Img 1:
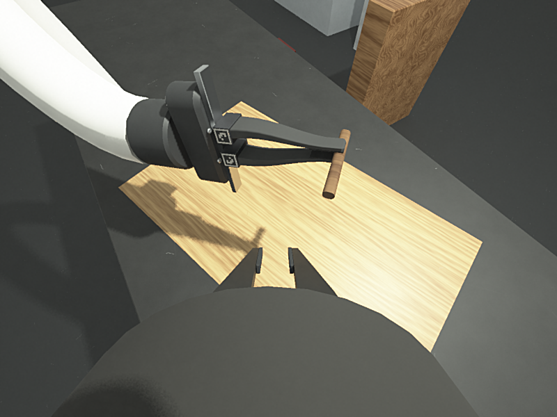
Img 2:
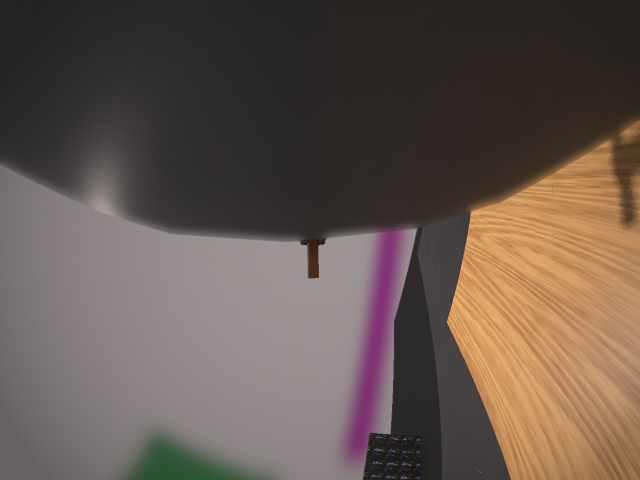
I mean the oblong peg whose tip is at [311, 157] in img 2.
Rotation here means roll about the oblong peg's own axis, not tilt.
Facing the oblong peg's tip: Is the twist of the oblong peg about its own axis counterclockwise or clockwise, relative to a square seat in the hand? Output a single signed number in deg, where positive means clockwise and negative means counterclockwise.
9.3
